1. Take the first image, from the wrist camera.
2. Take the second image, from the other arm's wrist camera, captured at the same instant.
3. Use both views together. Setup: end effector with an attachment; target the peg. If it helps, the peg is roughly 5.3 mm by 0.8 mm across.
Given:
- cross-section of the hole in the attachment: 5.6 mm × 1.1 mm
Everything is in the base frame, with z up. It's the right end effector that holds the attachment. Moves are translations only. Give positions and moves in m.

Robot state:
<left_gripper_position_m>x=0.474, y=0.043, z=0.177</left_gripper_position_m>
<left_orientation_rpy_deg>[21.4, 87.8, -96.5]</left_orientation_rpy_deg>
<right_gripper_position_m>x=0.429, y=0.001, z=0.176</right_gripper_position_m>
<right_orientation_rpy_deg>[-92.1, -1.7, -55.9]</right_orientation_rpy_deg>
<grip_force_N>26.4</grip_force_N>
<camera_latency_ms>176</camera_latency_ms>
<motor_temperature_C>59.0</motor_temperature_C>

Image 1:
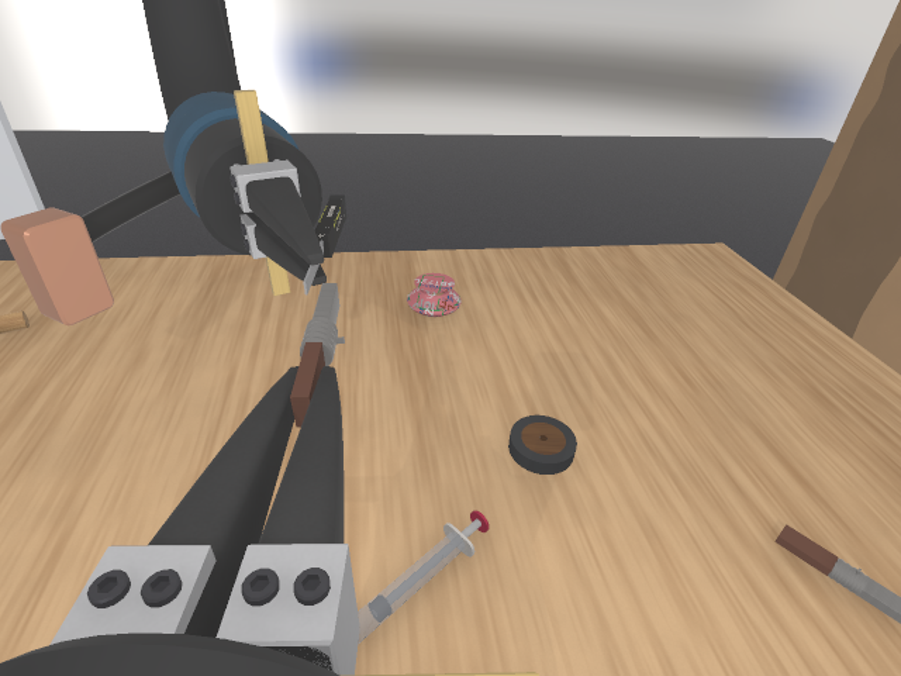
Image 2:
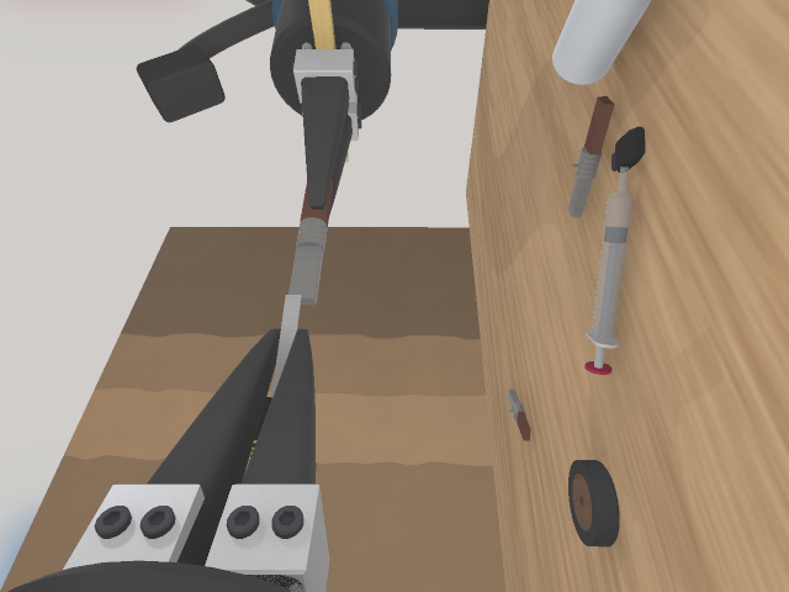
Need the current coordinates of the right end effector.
x=0.429, y=0.001, z=0.176
